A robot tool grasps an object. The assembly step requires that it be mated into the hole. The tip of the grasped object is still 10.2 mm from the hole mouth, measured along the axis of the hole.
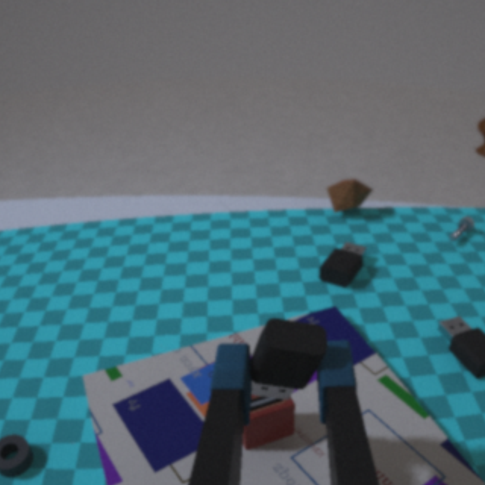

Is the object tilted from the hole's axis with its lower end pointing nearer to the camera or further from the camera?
Further

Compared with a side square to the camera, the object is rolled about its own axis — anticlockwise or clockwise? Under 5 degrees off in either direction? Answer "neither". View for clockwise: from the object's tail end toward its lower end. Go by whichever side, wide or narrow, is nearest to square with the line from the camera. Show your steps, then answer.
Across its lower end, its midline runs from [250, 388] to [289, 393]
Square to the camera, that would run from [252, 382] to [287, 399]
So it's rolled about 20° anticlockwise
Final answer: Anticlockwise

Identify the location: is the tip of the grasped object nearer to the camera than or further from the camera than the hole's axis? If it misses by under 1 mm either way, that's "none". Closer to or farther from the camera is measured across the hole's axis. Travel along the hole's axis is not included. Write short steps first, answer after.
Lower end at [269, 391], hole at [263, 401]
Gap along the axis ≈ 10.2 mm
Pushed straight in, it lands at [270, 412]
Its miss has a component of 11.3 px nearer to the camera
Scale that way ≈ 2.33 px/mm
Offset = 11.3 / 2.33 = 4.8 mm
Final answer: Nearer

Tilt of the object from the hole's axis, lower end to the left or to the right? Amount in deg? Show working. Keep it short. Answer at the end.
Lower end at [269, 391]
30 mm back along its center line: [294, 340]
If it were straight, that would be at [268, 313]
The difference has a component of 24.6 px to the right
At about 3.84 px/mm, that's 24.6 / 3.84 = 6.4 mm
Its tail end leans asin(6.4 / 30) = 12° that way, so its lower end points to the left
Final answer: Left, 12 degrees

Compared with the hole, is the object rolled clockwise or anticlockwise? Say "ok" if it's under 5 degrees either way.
Clockwise

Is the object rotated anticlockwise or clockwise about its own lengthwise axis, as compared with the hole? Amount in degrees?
Clockwise, 24 degrees
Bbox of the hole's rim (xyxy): [243, 391, 284, 412]
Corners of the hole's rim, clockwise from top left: [243, 402], [278, 391], [284, 401], [248, 412]
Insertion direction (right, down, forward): [-0.02, 0.78, 0.62]
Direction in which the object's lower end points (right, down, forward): [-0.25, 0.55, 0.80]
